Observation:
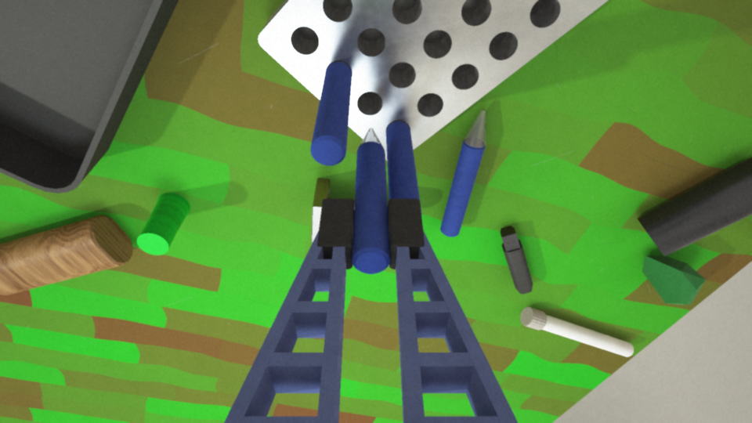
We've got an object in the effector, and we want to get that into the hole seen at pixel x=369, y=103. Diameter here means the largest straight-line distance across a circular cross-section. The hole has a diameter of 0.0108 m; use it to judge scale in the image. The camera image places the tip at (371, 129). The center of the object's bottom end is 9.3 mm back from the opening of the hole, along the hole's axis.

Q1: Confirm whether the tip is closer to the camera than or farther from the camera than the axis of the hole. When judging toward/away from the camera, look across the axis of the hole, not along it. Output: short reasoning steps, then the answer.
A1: Tip at (371, 129), hole at (369, 103)
Gap along the axis ≈ 9.3 mm
Pushed straight in, it lands at (371, 118)
Its miss has a component of 15.0 px farther from the camera
Scale that way ≈ 2.19 px/mm
Offset = 15.0 / 2.19 = 6.8 mm
So: farther

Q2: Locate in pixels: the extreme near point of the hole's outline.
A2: (369, 91)

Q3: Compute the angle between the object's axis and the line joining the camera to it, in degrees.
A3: 30

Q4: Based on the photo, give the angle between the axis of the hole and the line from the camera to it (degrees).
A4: 26

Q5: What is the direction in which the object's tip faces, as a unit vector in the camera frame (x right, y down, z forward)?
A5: [0.00, -0.64, 0.77]

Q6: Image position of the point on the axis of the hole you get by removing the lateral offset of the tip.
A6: (369, 114)
